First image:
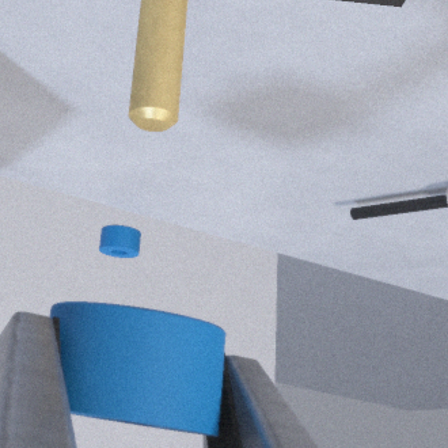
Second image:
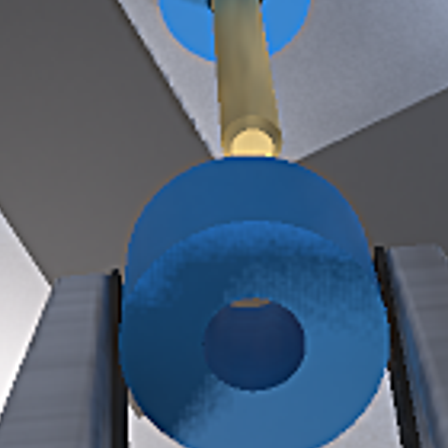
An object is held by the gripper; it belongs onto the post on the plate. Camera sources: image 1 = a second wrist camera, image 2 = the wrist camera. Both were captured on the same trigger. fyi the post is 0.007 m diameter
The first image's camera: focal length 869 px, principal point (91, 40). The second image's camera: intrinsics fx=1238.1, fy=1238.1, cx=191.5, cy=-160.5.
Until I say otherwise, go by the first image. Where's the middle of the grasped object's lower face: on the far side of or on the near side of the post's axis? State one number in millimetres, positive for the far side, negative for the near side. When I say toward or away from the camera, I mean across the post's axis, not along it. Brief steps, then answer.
The first image: leading end at (137, 318), post at (152, 125)
The second image: leading end at (247, 265), post at (252, 148)
Let g be the gap along the axis, d the offset away from the first image's camera, and s the offset to the right in the first image
s ≈ 0.5 mm
In the first image it looks 24.9 mm out along the axis: 0.92 g + 0.39 d = 24.9
In the second image it looks 10.5 mm out along the axis: 0.5 g - 0.79 d + 0.34 s = 10.5
Solving: g = 25.7 mm, d = 3.2 mm
Answer: +3.2
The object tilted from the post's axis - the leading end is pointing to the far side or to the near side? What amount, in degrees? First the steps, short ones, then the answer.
If it were straight, the object would be seen about 79° from end-on
It's seen about 83° from end-on
Its tail end leans 83 - 79 = 4° to the far side, so its leading end points to the near side
Answer: near side, 4 degrees
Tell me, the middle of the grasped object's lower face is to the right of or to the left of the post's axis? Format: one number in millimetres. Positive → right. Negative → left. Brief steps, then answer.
Leading end at (137, 318), post at (152, 125)
Gap along the axis ≈ 25.7 mm
Pushed straight on, it lands at (155, 134)
Its miss has a component of 3.4 px right
Scale that way ≈ 7.1 px/mm
Offset = 3.4 / 7.1 = 0.5 mm
Answer: +0.5
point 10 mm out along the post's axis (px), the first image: (145, 193)
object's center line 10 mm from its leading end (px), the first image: (127, 401)
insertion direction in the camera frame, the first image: [0.12, -0.87, 0.47]
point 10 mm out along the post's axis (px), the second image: (258, 196)
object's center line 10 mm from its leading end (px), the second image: (252, 329)
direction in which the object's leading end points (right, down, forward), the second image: [0.00, -0.20, 0.98]
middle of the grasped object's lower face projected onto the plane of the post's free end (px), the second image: (234, 128)
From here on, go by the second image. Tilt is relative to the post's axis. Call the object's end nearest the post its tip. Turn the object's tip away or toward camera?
toward
